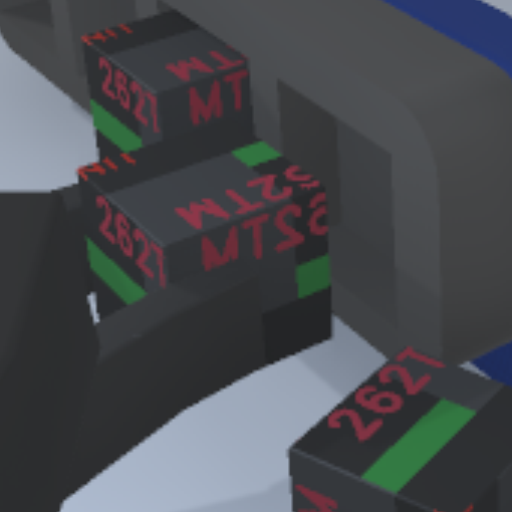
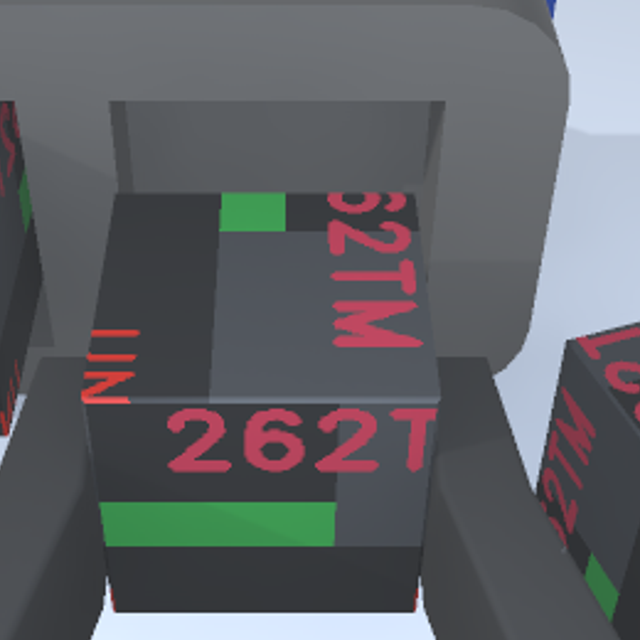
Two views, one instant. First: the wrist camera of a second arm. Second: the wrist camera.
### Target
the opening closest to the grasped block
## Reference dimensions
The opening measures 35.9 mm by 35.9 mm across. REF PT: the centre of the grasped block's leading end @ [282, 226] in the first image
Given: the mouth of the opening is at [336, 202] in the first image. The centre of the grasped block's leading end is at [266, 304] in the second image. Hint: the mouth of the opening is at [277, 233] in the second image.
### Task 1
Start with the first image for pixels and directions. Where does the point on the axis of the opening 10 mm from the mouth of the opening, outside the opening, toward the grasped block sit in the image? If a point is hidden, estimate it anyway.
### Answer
[288, 220]
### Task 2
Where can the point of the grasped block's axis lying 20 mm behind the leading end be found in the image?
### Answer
[182, 264]
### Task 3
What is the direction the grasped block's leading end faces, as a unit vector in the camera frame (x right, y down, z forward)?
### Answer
[0.78, -0.30, 0.54]
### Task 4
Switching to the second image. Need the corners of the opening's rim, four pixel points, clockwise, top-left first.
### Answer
[108, 101], [445, 101], [421, 346], [135, 346]
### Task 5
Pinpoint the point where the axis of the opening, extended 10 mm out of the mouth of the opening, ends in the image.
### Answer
[277, 290]
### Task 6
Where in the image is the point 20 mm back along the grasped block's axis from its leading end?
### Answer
[264, 437]
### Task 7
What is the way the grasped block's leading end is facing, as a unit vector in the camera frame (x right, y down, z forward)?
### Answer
[0.00, -0.67, 0.75]
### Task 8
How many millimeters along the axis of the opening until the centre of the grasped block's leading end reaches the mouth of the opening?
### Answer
10.6 mm
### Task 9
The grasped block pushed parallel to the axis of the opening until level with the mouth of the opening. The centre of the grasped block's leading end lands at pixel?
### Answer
[267, 244]
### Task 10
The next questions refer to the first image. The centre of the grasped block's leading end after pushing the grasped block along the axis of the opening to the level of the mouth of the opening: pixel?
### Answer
[333, 206]
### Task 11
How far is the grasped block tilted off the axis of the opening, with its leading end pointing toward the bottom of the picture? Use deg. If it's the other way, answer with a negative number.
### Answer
0.4
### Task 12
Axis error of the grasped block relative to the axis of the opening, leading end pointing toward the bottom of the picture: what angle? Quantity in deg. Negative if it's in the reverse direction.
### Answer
0.4
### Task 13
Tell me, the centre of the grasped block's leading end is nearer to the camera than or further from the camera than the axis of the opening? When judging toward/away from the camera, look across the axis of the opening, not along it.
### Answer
Further
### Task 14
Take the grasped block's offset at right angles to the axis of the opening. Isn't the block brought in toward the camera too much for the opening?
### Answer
No
